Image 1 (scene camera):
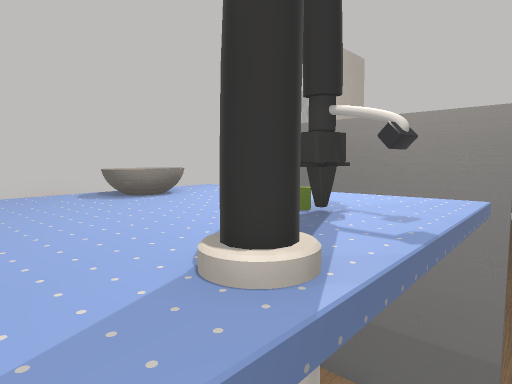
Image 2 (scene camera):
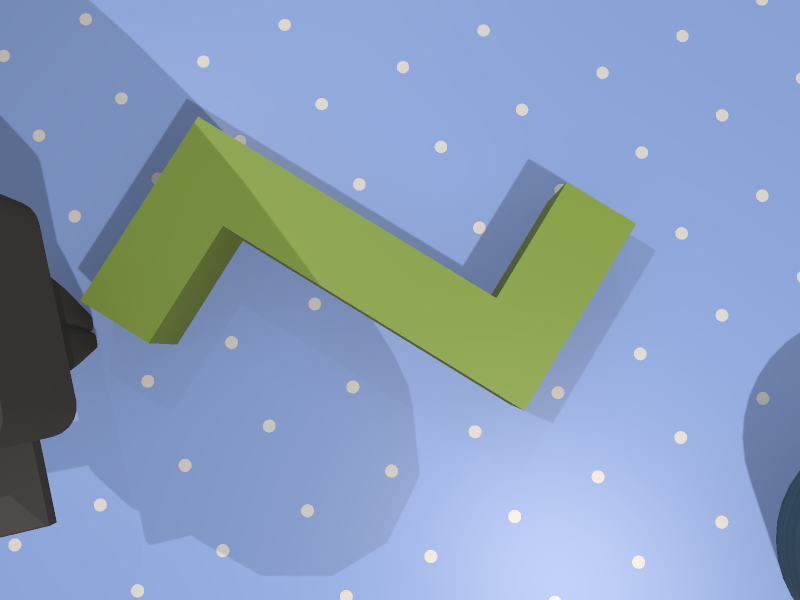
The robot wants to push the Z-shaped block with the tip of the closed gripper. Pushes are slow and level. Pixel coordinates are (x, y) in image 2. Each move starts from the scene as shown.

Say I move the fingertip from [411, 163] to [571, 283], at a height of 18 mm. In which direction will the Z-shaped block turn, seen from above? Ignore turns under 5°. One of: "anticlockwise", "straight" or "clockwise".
clockwise

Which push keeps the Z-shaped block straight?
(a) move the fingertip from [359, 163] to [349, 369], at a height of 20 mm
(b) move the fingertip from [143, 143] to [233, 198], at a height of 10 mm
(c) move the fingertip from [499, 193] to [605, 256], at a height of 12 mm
(b)

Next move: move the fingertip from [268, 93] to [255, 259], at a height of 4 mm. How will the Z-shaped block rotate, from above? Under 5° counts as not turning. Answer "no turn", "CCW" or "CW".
CCW

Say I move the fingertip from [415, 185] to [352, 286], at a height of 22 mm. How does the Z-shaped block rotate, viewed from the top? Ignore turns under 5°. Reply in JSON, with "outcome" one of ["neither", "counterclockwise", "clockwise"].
{"outcome": "neither"}

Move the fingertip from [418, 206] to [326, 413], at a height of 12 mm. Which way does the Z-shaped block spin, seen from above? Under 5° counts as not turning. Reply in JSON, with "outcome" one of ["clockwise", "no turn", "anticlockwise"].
{"outcome": "clockwise"}

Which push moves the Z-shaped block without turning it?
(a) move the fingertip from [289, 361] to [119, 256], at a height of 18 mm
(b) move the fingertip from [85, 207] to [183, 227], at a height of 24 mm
(b)
